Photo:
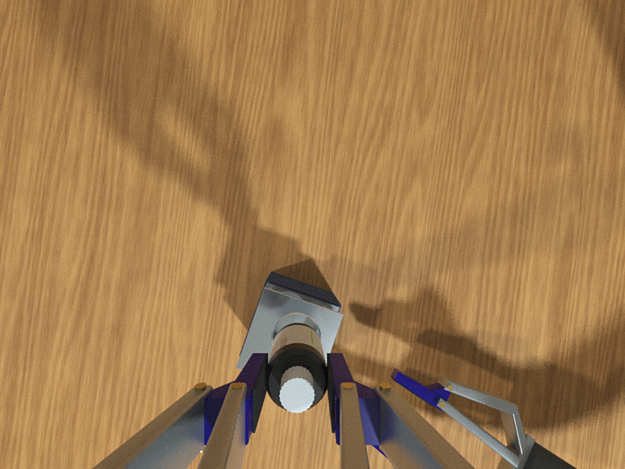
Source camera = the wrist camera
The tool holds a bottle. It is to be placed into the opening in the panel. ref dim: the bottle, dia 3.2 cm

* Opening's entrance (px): [296, 337]
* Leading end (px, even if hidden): [297, 345]
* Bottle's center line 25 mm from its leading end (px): [297, 362]
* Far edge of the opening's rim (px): [296, 360]
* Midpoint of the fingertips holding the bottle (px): [297, 369]
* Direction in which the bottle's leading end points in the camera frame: [-0.05, 0.00, 1.00]
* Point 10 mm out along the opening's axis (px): [296, 342]
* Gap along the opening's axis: 40.9 mm
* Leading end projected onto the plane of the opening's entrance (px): [296, 326]
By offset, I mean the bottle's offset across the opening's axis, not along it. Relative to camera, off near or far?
Near
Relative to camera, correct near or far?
Far
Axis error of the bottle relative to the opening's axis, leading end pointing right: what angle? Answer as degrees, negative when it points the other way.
0.6
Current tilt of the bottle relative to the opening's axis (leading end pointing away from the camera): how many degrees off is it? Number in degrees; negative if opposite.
0.4
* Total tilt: 0.7°
